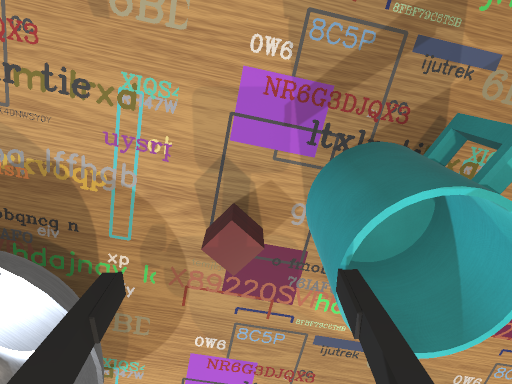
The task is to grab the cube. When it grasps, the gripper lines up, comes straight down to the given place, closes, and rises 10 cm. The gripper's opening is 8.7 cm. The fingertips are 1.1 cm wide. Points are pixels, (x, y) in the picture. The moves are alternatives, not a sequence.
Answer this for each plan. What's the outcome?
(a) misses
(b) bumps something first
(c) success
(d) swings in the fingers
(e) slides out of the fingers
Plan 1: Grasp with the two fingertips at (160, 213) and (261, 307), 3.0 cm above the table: a
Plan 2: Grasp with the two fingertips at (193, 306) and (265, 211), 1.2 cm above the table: c
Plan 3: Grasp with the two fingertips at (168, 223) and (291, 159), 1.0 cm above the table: a
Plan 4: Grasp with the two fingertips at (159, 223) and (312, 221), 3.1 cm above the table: b
